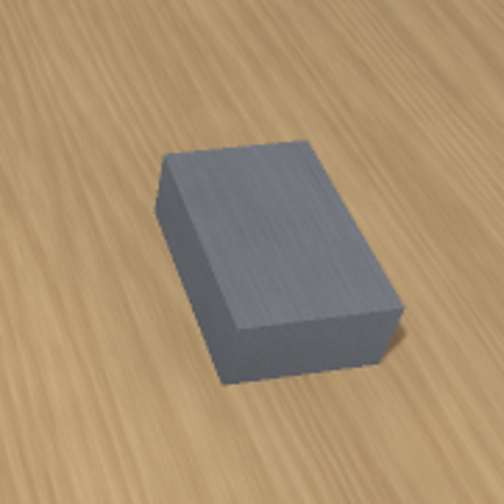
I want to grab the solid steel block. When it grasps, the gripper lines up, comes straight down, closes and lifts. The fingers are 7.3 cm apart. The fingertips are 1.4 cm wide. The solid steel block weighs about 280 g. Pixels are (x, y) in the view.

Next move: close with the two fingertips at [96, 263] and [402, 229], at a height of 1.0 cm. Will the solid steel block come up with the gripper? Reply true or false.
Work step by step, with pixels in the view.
Way in: clear.
The fingers overlap it by 0.8 cm from their tips.
Width at the pads: 3.5 cm
Once gripped, the pads press on it head-on.
Weight: about 280 g
Center of mass: [267, 255], 0.3 cm horizontally from the middle of where it's gripped
The pads can hold that.
Answer: true
